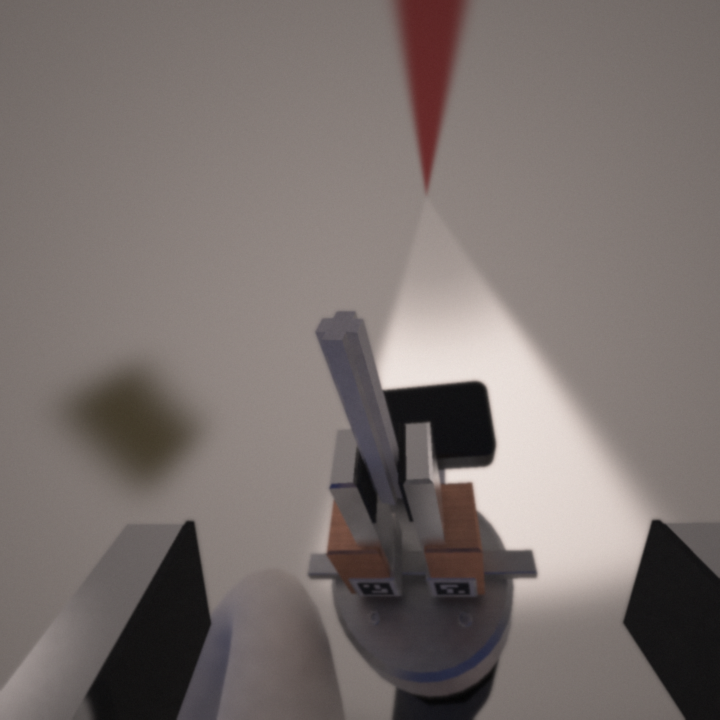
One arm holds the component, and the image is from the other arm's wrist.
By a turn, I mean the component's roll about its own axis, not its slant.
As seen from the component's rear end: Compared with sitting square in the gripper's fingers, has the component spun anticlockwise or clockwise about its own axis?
Anticlockwise
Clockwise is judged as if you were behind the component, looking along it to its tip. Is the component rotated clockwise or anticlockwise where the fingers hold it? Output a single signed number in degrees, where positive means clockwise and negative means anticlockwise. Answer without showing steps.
-12
